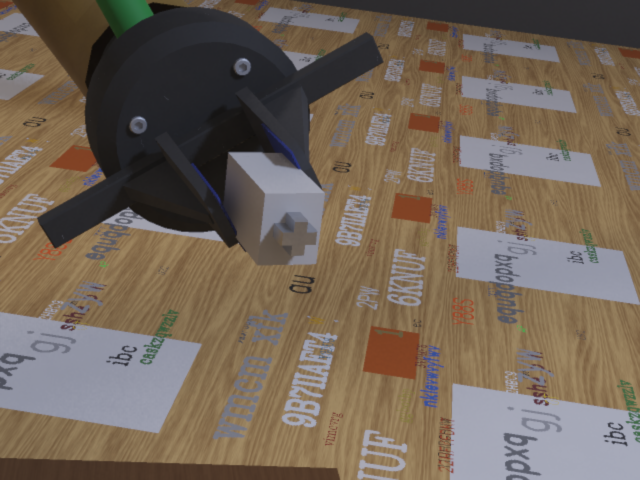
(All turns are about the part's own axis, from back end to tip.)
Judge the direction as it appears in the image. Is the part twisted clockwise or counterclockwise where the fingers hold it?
Clockwise

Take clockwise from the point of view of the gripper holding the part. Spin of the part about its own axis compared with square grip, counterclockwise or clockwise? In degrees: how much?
Counterclockwise, 32°
